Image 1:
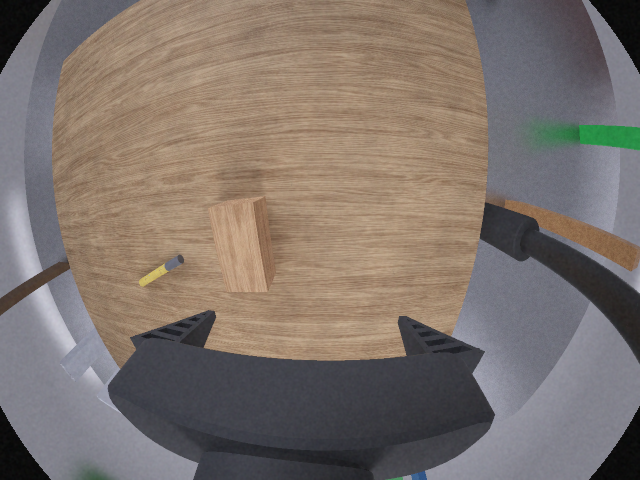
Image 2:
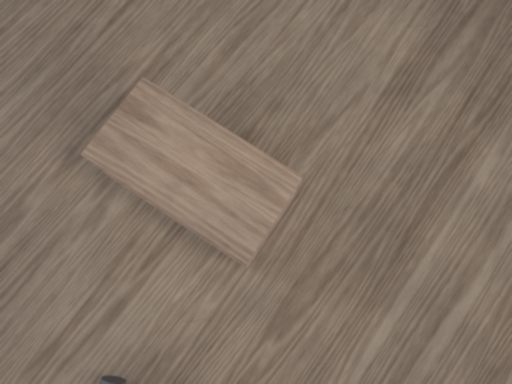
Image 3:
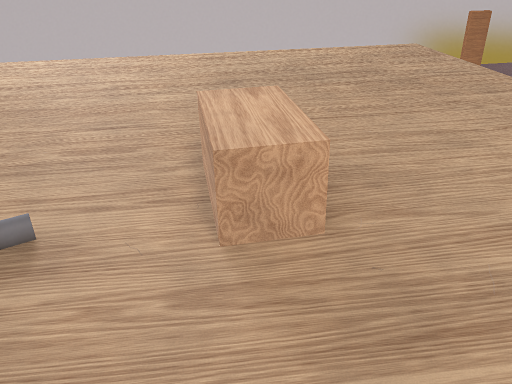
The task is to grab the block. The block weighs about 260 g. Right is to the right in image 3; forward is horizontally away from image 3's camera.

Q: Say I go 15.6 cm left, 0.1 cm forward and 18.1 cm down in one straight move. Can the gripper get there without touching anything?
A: No
